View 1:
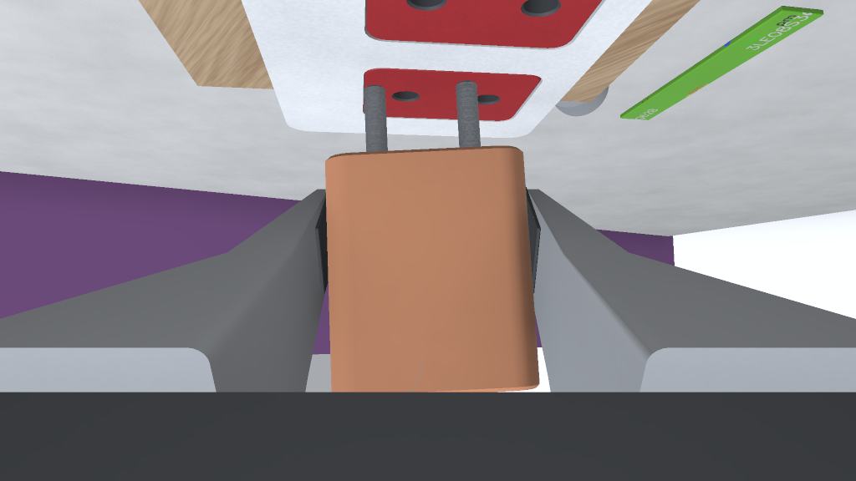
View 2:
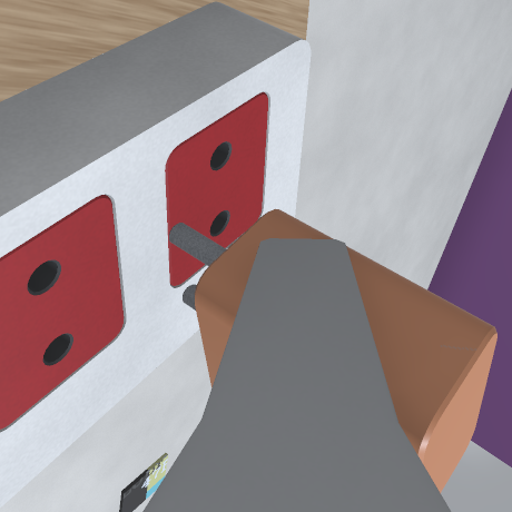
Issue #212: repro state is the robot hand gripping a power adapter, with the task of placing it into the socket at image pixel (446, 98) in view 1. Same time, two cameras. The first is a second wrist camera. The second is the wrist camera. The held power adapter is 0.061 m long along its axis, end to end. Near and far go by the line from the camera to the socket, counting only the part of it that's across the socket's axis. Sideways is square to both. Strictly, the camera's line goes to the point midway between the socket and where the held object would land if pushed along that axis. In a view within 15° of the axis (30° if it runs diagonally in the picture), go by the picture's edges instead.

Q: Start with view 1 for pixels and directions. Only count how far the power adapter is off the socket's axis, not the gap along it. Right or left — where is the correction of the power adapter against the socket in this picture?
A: Right
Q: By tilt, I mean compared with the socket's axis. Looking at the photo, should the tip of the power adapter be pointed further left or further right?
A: It should be pointed further right.
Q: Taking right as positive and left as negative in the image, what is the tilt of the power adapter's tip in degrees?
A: -3°
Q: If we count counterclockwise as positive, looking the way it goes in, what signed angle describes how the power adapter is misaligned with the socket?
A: 7°
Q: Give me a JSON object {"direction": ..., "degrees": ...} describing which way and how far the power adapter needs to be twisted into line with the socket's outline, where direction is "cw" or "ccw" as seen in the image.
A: {"direction": "cw", "degrees": 7}
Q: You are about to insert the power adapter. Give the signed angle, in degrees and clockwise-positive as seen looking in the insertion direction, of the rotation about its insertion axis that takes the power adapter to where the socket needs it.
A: +7°
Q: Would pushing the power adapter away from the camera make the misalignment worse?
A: No
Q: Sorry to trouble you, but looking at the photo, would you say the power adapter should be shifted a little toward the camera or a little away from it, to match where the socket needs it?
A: away
